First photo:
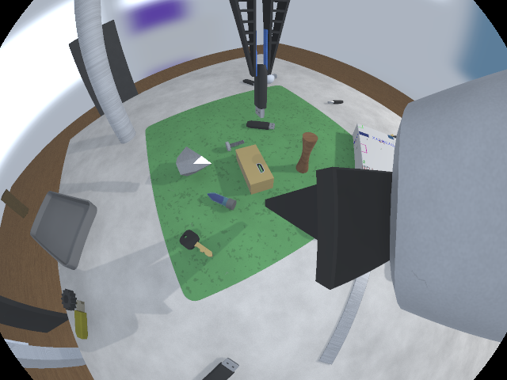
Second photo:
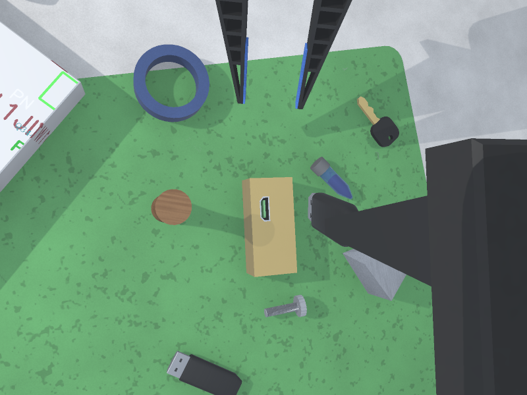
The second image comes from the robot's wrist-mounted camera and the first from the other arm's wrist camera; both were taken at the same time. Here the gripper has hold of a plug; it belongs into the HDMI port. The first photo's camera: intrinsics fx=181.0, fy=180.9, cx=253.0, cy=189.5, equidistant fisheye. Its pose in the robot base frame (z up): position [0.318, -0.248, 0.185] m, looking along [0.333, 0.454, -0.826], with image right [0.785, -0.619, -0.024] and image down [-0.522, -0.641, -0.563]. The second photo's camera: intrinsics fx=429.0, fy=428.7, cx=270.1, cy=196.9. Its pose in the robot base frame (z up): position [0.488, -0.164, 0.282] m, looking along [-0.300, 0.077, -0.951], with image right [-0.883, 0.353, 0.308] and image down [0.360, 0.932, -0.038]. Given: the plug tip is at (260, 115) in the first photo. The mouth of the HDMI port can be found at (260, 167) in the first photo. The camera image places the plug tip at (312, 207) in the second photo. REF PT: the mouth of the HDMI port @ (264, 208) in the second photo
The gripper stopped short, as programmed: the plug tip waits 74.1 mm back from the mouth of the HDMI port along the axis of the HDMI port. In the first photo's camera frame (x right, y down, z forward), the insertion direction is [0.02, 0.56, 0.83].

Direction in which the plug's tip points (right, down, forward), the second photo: [-0.23, -0.14, 0.96]
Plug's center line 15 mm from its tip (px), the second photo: (323, 213)
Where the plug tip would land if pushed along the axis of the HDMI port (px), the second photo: (266, 209)
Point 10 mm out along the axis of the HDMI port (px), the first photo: (260, 162)
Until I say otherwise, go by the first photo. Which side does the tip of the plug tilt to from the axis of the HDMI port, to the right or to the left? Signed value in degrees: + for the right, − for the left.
-1
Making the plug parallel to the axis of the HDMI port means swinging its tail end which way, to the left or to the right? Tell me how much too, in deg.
1° left
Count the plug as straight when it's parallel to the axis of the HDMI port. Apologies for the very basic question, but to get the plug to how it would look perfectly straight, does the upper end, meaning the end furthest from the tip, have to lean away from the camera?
No
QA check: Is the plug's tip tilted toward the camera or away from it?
The tip is tilted 11° toward the camera.
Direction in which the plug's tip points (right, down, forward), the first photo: [0.00, 0.71, 0.70]
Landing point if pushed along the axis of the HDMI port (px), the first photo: (259, 167)
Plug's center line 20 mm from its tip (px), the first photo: (260, 94)
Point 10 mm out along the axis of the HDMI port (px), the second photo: (269, 208)
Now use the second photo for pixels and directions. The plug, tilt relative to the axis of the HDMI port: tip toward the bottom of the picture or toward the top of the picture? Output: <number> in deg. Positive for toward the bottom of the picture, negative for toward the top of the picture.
-10
